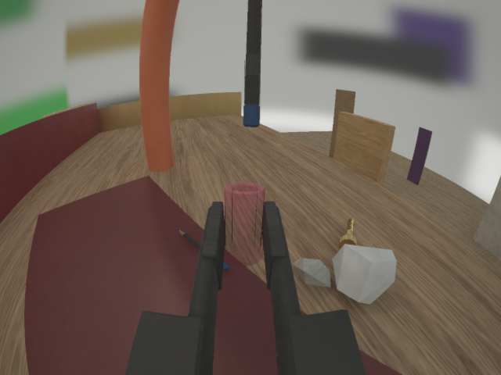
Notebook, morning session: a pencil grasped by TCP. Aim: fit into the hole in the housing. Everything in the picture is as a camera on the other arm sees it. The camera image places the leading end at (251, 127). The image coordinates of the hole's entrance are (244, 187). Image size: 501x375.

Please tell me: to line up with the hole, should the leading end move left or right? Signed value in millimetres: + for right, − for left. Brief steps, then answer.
Leading end at (251, 127), hole at (244, 187)
Gap along the axis ≈ 27.7 mm
Pushed straight in, it lands at (248, 186)
Its miss has a component of 4.0 px right
Scale that way ≈ 2.14 px/mm
Offset = 4.0 / 2.14 = 1.9 mm
So: -1.9
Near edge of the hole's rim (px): (244, 190)
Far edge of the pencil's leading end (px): (251, 126)
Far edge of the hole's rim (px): (245, 183)
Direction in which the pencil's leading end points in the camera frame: [-0.03, 0.95, 0.30]
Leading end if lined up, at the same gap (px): (246, 126)
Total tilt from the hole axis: 0°
